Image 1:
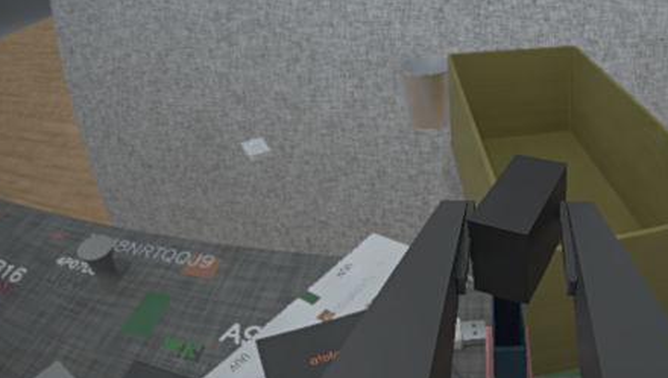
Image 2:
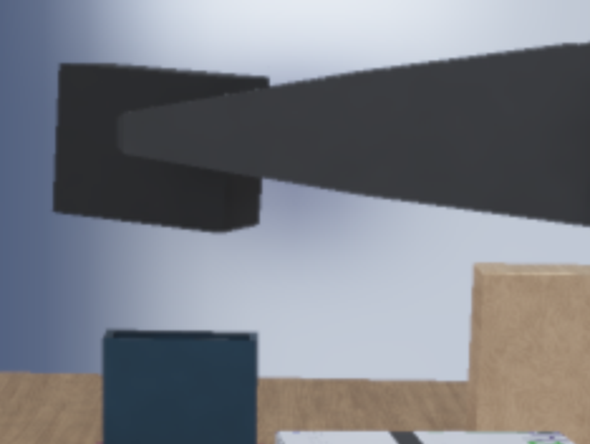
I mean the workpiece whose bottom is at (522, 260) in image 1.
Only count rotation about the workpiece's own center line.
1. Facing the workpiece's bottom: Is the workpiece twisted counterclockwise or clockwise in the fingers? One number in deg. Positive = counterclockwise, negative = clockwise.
21.0
